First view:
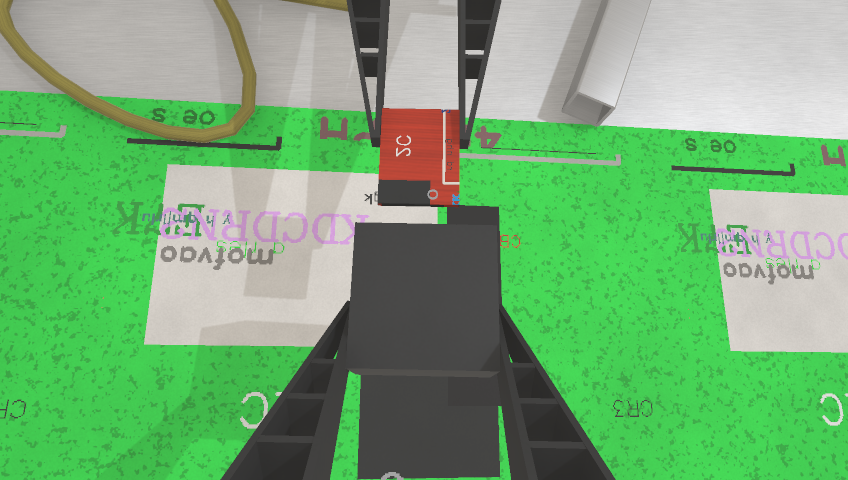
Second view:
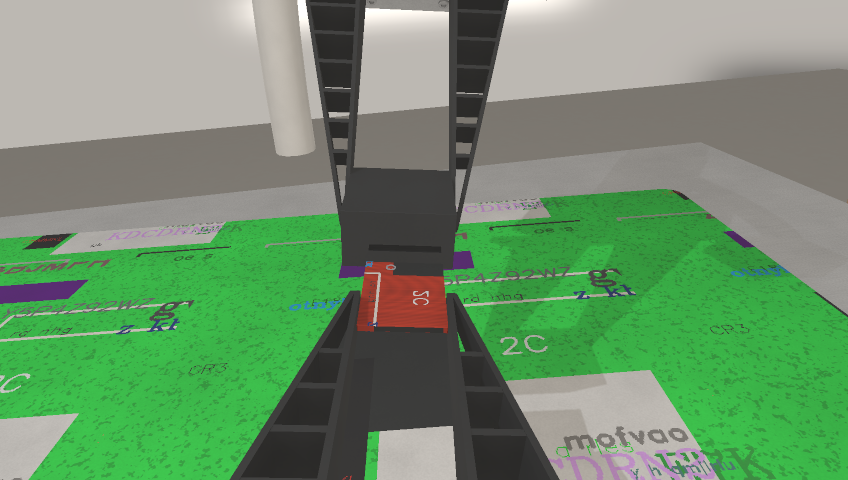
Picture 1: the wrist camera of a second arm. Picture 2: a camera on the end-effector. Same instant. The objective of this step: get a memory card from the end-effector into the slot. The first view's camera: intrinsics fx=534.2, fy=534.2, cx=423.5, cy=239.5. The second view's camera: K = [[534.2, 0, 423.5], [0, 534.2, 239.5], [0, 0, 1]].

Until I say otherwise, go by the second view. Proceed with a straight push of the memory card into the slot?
Yes. It's lined up and straight, so push it straight in.

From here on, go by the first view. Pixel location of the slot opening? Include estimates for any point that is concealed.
[417, 239]

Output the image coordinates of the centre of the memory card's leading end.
[418, 205]

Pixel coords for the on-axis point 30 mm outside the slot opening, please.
[419, 145]

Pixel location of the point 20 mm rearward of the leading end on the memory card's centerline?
[419, 144]

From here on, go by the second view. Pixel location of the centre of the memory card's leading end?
[404, 265]

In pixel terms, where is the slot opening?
[405, 248]

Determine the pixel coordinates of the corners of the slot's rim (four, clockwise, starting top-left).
[368, 244], [441, 246], [441, 252], [368, 250]

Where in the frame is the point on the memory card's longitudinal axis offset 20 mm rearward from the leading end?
[403, 302]

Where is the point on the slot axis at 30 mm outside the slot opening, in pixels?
[403, 301]

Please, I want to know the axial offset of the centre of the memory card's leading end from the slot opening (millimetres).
10.4

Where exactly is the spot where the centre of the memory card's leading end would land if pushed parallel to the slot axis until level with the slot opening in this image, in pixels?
[405, 248]

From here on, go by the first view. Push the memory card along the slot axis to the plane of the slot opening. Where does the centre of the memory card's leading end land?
[417, 239]
